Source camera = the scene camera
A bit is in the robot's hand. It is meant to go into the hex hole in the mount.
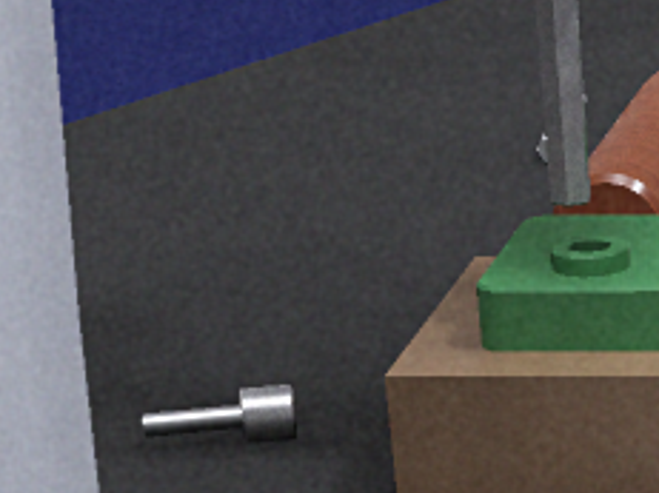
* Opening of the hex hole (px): [589, 246]
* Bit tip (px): [571, 201]
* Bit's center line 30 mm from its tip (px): [560, 58]
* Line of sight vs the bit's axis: 76°
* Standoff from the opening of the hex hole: 0.0097 m
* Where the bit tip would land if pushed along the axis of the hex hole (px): [574, 246]
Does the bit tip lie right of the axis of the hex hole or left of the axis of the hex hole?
Left
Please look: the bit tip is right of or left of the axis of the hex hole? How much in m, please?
Left, 0.0033 m
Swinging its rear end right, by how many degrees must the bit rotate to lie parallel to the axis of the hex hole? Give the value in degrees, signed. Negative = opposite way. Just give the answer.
0
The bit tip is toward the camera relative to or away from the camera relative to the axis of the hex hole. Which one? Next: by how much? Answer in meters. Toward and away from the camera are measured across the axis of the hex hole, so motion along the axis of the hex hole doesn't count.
Hard to tell from this view: somewhere between 0.0050 m toward and 0.0050 m away. A closer look or another angle would help.
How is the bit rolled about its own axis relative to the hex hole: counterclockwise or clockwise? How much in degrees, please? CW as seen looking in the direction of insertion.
Unclear from this view: somewhere between 23° clockwise and 8° counterclockwise. A closer look or another angle would help.
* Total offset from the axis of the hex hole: 0.0033 m
